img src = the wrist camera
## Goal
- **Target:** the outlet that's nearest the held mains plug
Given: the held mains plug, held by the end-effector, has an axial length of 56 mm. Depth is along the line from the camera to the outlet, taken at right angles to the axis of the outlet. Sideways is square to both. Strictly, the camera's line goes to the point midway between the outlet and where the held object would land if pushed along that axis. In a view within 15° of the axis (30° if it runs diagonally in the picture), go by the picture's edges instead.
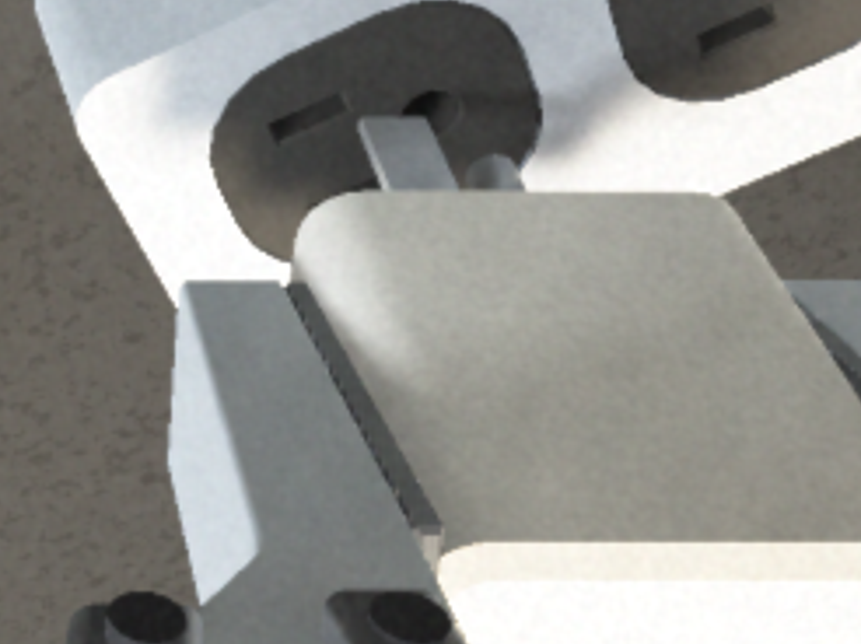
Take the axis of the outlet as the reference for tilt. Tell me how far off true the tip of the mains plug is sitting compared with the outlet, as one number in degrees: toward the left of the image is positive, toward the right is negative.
-6°
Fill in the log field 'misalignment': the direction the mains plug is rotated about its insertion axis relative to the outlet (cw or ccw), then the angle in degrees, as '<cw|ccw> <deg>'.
cw 27
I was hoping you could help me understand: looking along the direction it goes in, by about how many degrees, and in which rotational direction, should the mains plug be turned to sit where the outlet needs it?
27° counterclockwise
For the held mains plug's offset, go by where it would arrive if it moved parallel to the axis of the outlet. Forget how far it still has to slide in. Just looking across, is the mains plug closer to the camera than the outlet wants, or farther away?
farther away
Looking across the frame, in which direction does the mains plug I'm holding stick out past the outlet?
To the right.
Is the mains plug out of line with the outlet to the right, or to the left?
right
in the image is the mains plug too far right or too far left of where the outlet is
too far right
